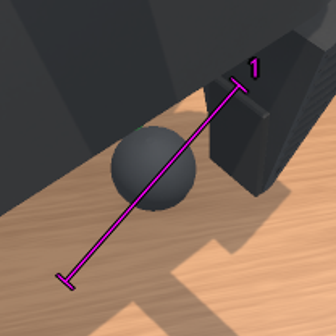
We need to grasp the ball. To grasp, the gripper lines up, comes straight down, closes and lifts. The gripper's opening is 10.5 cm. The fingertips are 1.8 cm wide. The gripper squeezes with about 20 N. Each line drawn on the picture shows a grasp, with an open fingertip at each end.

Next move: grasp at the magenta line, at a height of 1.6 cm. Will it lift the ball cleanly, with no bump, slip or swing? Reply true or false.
true
